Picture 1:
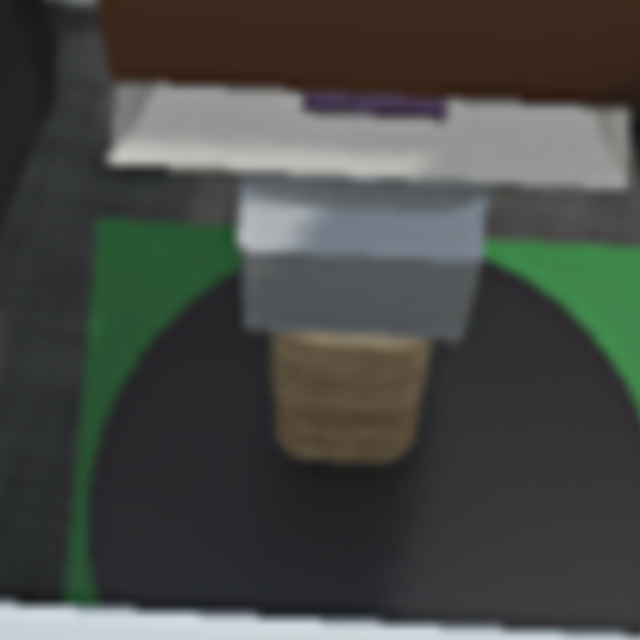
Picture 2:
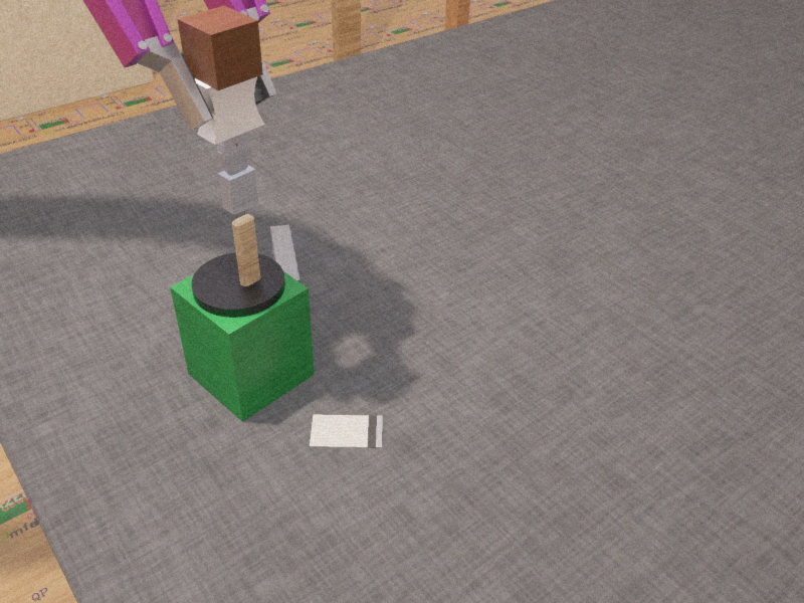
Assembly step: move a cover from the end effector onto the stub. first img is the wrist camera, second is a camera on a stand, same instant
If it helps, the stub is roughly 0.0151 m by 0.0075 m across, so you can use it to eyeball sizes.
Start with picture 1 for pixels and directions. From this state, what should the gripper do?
It's lined up and straight, so slide it straight on.
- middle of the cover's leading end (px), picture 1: [357, 271]
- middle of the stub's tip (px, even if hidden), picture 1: [355, 300]
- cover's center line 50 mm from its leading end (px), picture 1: [373, 74]
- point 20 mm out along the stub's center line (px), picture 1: [360, 236]
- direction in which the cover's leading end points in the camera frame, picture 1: [-0.03, 0.40, 0.92]
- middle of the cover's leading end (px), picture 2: [241, 205]
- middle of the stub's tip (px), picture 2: [242, 218]
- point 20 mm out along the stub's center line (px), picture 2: [239, 191]
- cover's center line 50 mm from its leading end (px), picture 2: [232, 133]
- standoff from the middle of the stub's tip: 9 mm
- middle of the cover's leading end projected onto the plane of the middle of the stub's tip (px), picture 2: [242, 218]
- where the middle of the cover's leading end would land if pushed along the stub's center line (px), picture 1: [355, 300]

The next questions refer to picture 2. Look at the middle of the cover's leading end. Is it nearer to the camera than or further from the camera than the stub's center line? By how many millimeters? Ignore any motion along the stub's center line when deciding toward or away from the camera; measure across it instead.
0 mm
